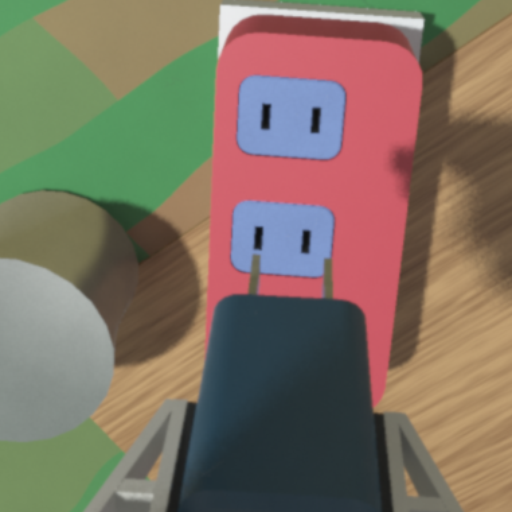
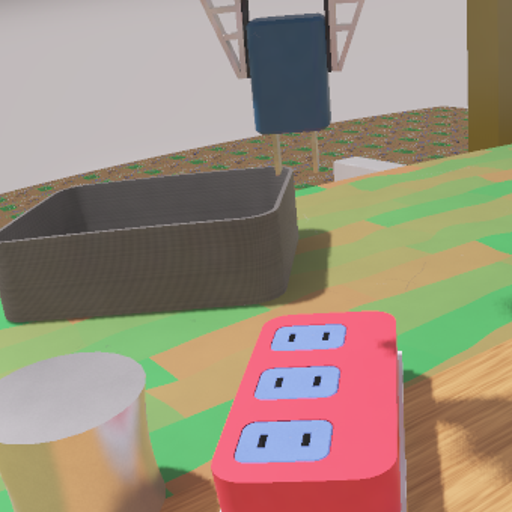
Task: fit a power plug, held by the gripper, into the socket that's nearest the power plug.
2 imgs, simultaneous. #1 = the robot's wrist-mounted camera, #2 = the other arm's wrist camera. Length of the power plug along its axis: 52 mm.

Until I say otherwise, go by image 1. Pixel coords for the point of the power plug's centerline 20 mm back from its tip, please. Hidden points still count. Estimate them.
(287, 352)

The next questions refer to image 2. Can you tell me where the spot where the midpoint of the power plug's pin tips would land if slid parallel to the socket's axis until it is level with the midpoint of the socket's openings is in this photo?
(313, 341)

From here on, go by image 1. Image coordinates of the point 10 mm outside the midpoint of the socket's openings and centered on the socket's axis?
(289, 134)

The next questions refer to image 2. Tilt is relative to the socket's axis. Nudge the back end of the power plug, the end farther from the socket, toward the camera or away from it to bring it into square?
Away from it

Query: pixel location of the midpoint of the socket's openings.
(309, 336)

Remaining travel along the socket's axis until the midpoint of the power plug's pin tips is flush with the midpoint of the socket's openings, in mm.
62.3 mm

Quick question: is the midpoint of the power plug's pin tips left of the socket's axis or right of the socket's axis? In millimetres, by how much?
1.4 mm right

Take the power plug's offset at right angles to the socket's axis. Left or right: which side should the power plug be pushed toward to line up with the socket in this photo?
left

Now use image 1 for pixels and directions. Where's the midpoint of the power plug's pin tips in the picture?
(291, 269)

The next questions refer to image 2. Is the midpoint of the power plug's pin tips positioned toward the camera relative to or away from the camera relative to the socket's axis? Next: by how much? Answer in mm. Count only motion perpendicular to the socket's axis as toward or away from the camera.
4.0 mm toward

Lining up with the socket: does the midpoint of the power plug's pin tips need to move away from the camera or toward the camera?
away

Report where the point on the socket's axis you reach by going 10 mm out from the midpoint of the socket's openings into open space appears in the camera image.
(306, 311)

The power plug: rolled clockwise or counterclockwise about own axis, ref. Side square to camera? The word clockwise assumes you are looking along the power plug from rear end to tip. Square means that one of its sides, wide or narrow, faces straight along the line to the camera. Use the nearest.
clockwise

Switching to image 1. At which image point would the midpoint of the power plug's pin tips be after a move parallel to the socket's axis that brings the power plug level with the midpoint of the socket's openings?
(297, 132)

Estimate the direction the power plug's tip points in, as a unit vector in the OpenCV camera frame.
[0.04, -0.39, 0.92]

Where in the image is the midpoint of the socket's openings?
(290, 118)

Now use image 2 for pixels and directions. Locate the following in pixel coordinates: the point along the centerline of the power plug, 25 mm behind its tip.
(291, 98)

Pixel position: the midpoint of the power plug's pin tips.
(297, 171)
